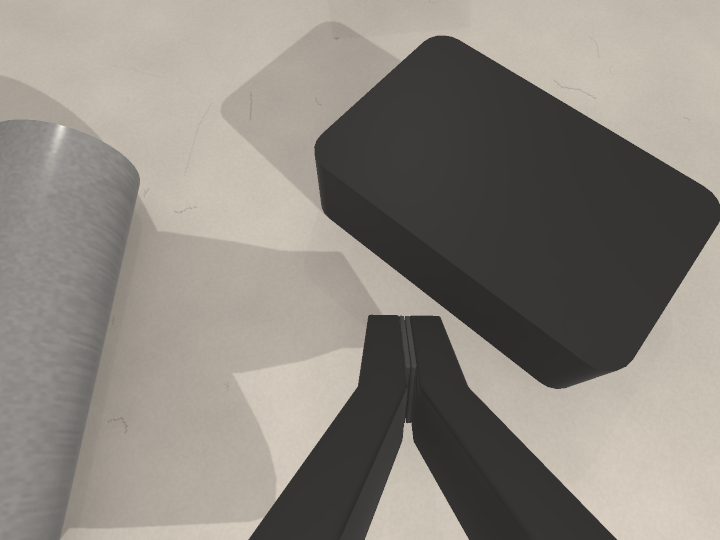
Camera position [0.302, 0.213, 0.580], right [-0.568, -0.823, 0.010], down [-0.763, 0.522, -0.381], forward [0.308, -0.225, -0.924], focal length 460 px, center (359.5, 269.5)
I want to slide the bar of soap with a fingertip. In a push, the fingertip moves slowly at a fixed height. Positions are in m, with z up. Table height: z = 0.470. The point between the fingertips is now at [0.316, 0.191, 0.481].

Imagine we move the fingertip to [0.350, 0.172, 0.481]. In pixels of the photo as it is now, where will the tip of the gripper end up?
[383, 190]

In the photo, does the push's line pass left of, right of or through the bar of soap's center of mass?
Left of it

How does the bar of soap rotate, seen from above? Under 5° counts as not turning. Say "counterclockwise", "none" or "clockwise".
clockwise
